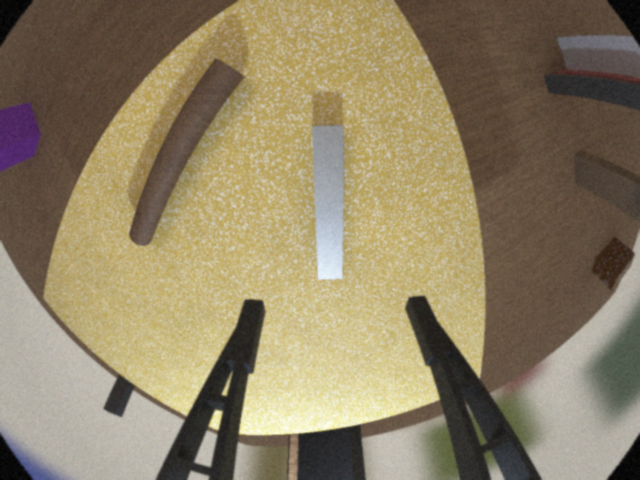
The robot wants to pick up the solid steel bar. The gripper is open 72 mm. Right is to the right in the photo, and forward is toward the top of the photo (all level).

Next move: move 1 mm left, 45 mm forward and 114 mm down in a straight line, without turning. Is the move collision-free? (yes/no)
yes
